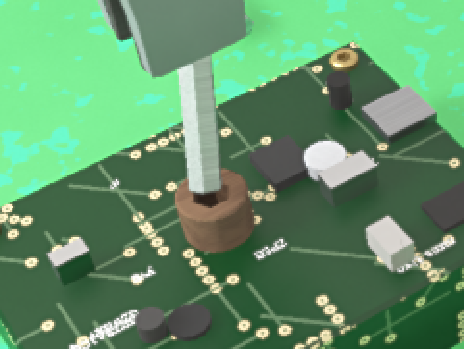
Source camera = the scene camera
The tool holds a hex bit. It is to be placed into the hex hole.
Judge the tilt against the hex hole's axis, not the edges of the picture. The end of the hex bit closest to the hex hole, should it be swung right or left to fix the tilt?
It should be swung right.
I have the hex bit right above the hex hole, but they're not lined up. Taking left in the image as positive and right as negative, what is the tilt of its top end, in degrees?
-9°
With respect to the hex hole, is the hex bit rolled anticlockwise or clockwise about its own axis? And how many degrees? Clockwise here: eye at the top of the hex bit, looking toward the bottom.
0°
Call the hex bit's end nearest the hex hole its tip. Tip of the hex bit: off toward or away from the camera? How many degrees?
Toward, 28°
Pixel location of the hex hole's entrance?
[211, 192]
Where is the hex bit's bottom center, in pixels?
[206, 189]
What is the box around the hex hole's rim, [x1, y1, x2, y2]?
[194, 179, 227, 205]
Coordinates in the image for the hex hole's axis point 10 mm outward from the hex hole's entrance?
[200, 151]
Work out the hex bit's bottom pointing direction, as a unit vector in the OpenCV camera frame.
[0.02, 0.95, 0.32]
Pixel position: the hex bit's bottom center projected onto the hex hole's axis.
[209, 187]
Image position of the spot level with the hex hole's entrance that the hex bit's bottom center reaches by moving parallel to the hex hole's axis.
[207, 194]
